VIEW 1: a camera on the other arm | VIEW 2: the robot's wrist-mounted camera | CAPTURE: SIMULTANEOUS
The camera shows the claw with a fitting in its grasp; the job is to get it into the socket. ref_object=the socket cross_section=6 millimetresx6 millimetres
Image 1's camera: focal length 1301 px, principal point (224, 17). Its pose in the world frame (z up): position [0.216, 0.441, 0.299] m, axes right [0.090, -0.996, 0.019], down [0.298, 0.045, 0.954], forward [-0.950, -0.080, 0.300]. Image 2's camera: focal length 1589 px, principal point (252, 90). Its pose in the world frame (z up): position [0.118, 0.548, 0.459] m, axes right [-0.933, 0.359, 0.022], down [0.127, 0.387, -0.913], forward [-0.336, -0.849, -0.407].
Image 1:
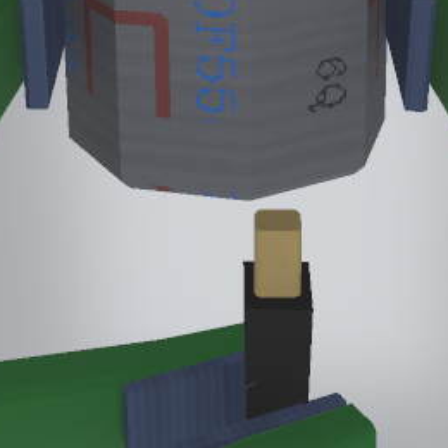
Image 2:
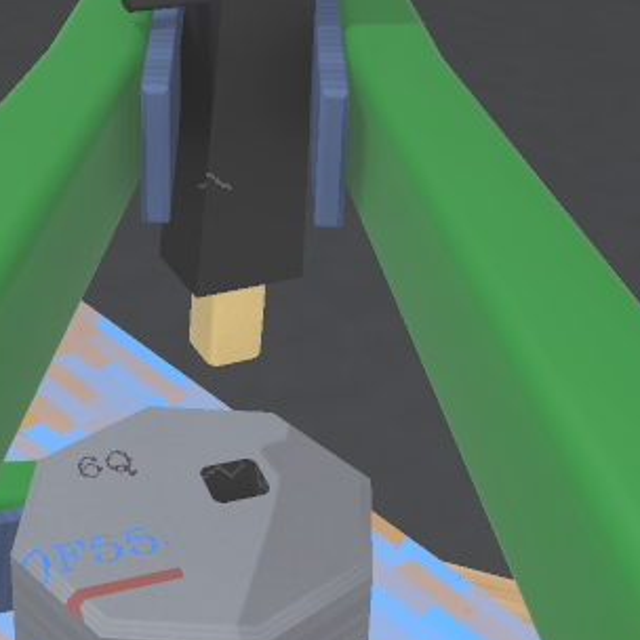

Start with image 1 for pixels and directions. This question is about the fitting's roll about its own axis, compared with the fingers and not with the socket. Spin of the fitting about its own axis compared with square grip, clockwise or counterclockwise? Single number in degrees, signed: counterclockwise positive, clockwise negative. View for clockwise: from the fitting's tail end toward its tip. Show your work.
Across its tip, its midline runs from (254, 219) to (301, 220)
Square in the fingers, that would run from (257, 225) to (298, 214)
So it's rolled about 27° counterclockwise
=> 27
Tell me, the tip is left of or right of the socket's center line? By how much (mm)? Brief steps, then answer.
Tip at (277, 220), socket at (245, 121)
Gap along the axis ≈ 13.3 mm
Pushed straight in, it lands at (277, 119)
Its miss has a component of 32.4 px right
Scale that way ≈ 8.28 px/mm
Offset = 32.4 / 8.28 = 3.9 mm
=> right, 3.9 mm
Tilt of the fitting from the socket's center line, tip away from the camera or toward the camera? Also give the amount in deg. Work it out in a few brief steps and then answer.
Tip at (277, 220)
20 mm back along its center line: (276, 356)
If it were straight, that would be at (277, 361)
The difference has a component of 4.2 px away from the camera
At about 4.26 px/mm, that's 4.2 / 4.26 = 1.0 mm
Its tail end leans asin(1.0 / 20) = 3° that way, so its tip points toward the camera
=> toward, 3°
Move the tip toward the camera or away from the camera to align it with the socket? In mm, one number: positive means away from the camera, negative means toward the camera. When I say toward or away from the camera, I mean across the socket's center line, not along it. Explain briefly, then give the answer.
Image 1: tip at (277, 220), socket at (245, 121)
Image 2: tip at (224, 347), socket at (234, 480)
Let g be the gap along the axis, d the offset away from image 1's camera, and s the offset to the right in image 1
s ≈ 3.9 mm
In image 1 it looks 12.2 mm out along the axis: 0.93 g - 0.37 d + 0.01 s = 12.2
In image 2 it looks -1.4 mm across the axis (right is positive): 0.88 d - 0.47 s = -1.4
Solving: g = 13.3 mm, d = 0.5 mm
=> -0.5
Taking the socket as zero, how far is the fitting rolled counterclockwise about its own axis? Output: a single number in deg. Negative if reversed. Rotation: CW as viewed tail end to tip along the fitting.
7
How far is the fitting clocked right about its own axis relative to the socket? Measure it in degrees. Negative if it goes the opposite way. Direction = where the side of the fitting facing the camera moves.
-7
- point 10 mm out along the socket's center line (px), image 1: (246, 197)
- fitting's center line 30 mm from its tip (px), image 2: (245, 69)
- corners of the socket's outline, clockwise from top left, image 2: (197, 468), (253, 457), (273, 493), (215, 504)
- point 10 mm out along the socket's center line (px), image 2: (236, 397)
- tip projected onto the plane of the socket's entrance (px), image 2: (222, 457)
